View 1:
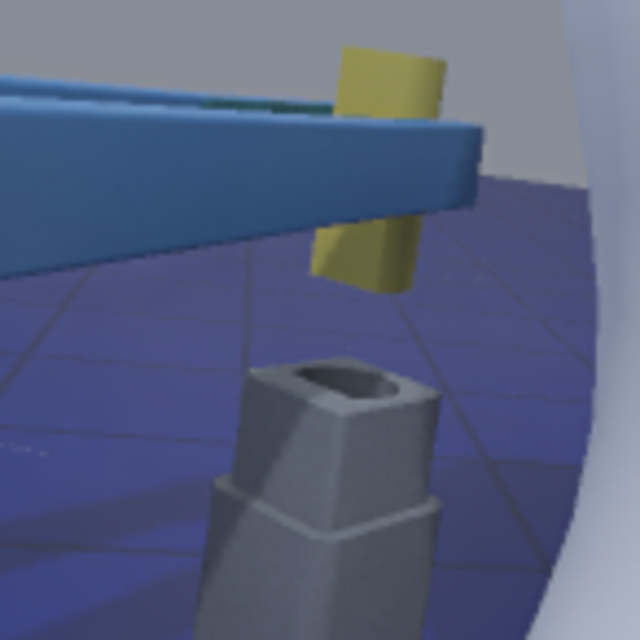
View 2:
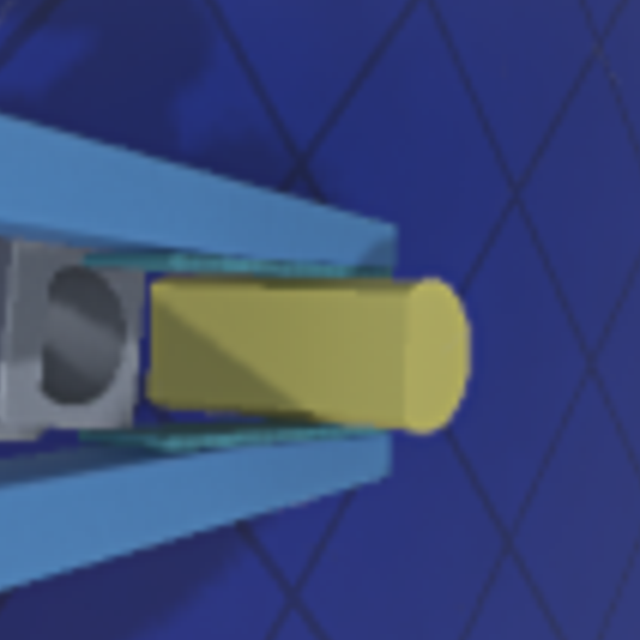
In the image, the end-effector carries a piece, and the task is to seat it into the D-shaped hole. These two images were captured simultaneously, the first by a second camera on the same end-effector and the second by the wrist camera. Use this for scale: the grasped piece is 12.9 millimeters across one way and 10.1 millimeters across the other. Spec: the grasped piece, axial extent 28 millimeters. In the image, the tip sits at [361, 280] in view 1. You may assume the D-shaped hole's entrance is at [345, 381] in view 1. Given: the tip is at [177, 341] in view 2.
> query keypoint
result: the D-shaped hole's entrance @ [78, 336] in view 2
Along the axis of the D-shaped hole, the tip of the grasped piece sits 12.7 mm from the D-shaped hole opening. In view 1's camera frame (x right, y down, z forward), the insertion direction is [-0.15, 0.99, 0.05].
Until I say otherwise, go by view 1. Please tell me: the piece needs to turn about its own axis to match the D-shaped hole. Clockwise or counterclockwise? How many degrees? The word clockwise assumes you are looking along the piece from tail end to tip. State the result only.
Clockwise, 5°
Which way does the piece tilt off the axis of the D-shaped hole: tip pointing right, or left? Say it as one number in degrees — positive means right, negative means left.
0
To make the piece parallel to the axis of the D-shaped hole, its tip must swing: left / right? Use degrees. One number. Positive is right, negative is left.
0
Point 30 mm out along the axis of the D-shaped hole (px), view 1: [379, 142]
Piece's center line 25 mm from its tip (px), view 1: [391, 80]
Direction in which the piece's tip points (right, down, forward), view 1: [-0.15, 0.99, 0.06]
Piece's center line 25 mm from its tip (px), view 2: [396, 354]
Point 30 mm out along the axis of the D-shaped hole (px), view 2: [322, 347]
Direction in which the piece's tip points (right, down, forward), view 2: [-0.85, -0.04, 0.52]
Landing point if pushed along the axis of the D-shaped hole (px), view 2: [80, 337]
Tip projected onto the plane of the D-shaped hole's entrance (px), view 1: [347, 380]
